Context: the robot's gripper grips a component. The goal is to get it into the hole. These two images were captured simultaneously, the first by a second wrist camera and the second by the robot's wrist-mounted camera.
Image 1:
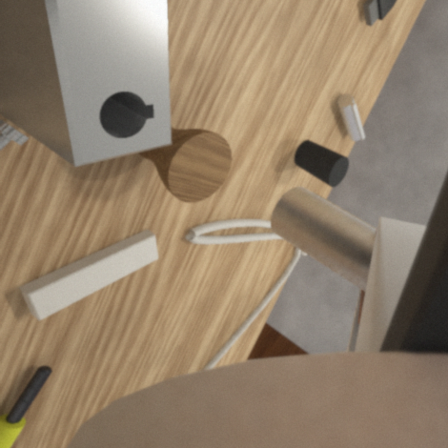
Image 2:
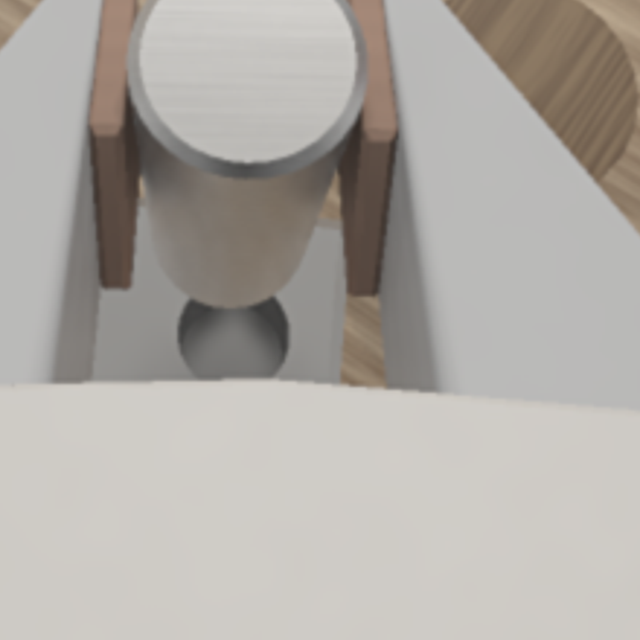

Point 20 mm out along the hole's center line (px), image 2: (235, 310)
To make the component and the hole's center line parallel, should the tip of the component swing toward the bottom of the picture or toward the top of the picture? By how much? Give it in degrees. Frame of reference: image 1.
1° down
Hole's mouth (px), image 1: (124, 115)
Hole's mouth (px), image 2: (233, 334)
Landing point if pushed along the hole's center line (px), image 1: (123, 111)
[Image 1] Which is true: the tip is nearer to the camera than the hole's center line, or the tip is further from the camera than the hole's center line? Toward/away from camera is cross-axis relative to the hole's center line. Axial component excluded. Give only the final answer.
Nearer
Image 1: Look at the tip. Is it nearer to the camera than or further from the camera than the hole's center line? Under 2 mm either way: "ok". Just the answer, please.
ok
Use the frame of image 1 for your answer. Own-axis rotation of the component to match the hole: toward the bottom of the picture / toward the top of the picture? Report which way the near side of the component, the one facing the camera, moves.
Up
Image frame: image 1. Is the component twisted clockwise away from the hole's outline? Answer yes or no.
No
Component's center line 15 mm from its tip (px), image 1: (333, 237)
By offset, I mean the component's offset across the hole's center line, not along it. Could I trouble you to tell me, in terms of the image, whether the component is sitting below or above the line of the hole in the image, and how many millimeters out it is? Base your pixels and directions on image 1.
Above, 0.9 mm
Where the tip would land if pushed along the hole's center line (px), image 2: (223, 333)
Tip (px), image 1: (287, 209)
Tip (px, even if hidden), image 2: (228, 229)
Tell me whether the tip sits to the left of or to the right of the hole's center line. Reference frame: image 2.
Left
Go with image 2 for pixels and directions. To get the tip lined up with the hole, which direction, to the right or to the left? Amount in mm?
1.3 mm right
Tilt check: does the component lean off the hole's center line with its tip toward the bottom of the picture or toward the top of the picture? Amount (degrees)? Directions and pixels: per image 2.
0°
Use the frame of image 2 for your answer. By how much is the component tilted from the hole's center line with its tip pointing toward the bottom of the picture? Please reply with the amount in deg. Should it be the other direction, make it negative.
0
